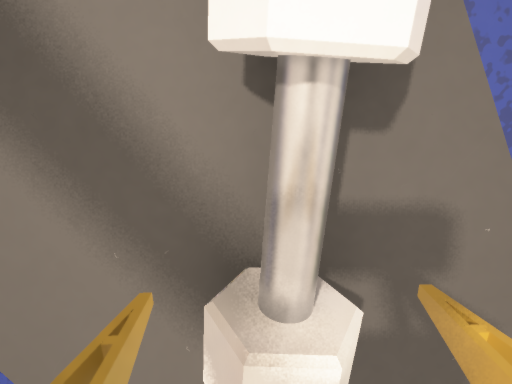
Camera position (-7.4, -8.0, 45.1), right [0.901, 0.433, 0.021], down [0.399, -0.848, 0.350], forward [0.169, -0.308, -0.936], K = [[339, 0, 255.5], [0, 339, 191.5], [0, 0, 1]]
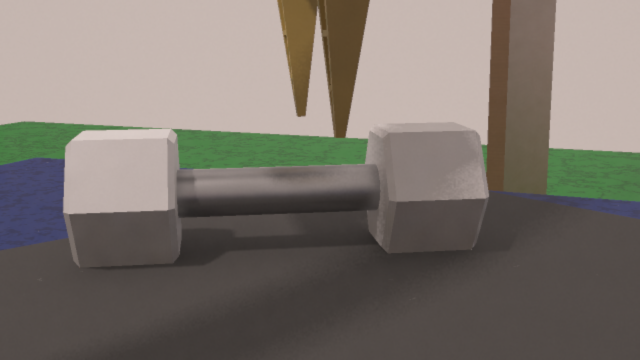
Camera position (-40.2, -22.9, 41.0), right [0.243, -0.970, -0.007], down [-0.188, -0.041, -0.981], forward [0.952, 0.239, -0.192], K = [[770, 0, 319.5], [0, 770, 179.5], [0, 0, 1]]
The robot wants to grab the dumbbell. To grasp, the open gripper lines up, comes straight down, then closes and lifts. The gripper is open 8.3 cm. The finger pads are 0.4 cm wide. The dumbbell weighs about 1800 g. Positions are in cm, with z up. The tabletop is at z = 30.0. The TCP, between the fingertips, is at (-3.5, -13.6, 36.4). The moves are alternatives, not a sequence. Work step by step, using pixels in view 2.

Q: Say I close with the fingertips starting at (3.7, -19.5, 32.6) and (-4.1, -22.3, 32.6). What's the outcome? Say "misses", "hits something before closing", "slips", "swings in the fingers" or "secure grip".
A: Open fingertips: (449, 177) and (496, 210)
Their height above the table: 2.6 cm
Way in: clear.
The fingers overlap it by 3.3 cm from their tips.
They meet a corner or a slope.
That's too steep for friction to hold.
Answer: slips

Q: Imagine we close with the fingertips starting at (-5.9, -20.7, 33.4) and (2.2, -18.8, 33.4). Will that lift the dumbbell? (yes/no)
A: Open fingertips: (459, 202) and (434, 169)
Their height above the table: 3.4 cm
Way in: a finger hits the dumbbell at (439, 150).
Answer: no

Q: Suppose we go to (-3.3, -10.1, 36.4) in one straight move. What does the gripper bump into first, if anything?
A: Path of the gripper's tip: (318, 125) to (253, 123)
Height above the table: 6.4 cm to 6.4 cm
Nothing is in the way.
Answer: Nothing
